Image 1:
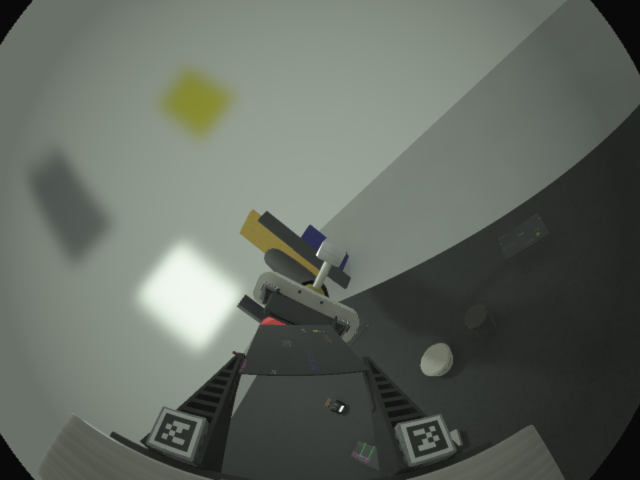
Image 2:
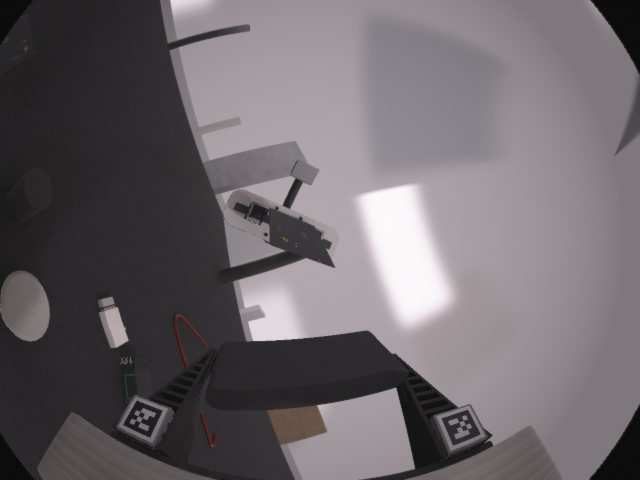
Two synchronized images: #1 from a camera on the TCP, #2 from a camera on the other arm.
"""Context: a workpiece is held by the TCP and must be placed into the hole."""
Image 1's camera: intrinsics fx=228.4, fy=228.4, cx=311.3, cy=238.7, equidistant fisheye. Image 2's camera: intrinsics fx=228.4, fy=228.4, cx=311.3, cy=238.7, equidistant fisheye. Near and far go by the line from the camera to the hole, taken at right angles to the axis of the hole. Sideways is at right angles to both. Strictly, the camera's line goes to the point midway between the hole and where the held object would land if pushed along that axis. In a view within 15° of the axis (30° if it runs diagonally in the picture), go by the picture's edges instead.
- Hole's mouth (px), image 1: [294, 324]
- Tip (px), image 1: [295, 325]
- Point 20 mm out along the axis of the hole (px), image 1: [292, 335]
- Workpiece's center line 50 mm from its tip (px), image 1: [299, 347]
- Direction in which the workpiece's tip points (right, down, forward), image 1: [-0.12, 0.13, 0.98]
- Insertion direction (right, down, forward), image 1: [0.03, -0.20, 0.98]
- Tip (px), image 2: [304, 257]
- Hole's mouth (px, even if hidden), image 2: [306, 345]
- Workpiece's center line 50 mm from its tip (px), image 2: [296, 230]
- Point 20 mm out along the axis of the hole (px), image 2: [300, 328]
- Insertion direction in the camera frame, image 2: [0.19, 0.07, -0.98]
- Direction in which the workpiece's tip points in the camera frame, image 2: [0.18, 0.42, -0.89]
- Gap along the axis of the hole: 59.5 mm
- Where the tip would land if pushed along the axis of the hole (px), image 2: [324, 275]
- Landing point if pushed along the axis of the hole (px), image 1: [301, 293]
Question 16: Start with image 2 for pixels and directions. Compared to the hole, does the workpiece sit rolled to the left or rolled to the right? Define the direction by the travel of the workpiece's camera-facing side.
Right
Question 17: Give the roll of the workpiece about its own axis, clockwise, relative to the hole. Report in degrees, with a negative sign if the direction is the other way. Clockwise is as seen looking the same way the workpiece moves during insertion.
-24
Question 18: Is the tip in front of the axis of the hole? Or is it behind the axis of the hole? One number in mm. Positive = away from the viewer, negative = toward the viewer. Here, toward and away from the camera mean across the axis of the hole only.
-29.4
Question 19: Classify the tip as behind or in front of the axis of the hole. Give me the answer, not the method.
In front
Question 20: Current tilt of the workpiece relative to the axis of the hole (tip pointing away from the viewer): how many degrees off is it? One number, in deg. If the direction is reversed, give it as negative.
+19
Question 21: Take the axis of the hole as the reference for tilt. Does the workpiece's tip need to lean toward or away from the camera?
It needs to lean toward the camera.
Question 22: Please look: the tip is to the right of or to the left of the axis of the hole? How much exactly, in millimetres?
Right, 24.6 mm
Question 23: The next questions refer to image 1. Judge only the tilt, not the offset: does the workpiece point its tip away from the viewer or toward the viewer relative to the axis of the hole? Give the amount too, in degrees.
Away, 20°
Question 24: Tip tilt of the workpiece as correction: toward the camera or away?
As correction, the tip should be tilted 20° toward the camera.
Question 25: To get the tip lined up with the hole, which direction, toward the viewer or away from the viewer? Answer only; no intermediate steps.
Away
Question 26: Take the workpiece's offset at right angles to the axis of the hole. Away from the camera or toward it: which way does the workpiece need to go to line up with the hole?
away
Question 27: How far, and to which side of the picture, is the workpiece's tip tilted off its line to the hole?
5° to the left
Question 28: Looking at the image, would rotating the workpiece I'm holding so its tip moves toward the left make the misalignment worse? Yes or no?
Yes
